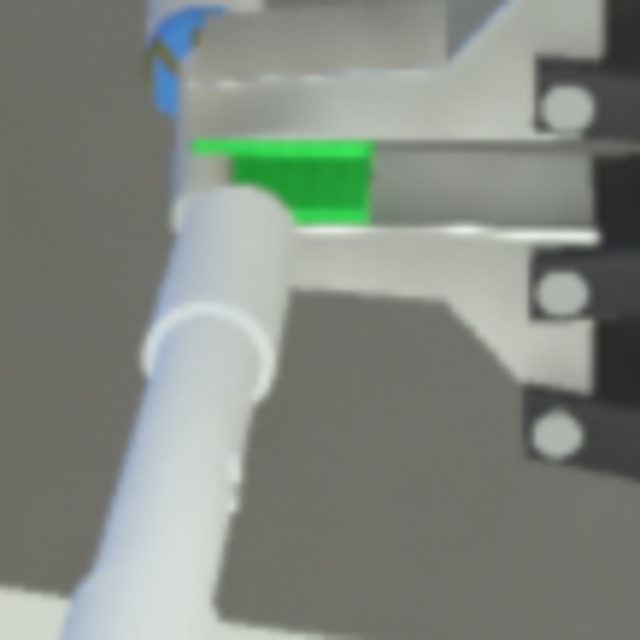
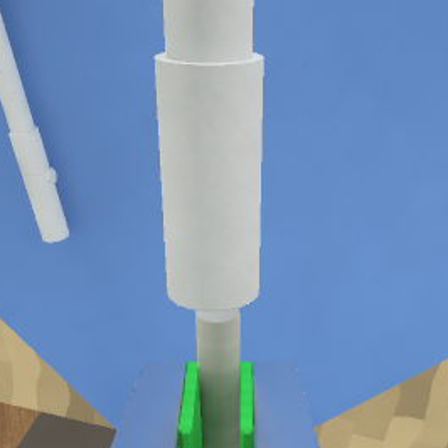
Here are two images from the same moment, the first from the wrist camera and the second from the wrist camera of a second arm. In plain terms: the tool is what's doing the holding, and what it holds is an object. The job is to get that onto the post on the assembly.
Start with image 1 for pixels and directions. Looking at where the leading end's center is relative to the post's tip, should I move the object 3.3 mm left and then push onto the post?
No. Swing the object's back end 6 deg right, pivoting on its leading end. Then make that move, and push it straight on.
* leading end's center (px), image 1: x=239, y=238
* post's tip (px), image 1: x=202, y=218
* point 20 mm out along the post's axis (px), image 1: x=200, y=315
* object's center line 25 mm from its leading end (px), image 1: x=207, y=364
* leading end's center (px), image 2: x=213, y=293
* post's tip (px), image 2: x=217, y=310
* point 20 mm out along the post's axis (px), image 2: x=211, y=143
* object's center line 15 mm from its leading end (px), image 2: x=210, y=157
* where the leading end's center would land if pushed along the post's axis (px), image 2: x=214, y=325
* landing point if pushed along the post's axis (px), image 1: x=238, y=219
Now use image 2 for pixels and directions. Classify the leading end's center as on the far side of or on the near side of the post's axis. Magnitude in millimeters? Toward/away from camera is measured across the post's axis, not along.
near side, 3.3 mm
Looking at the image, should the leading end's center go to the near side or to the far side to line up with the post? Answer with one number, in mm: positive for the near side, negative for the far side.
-3.3
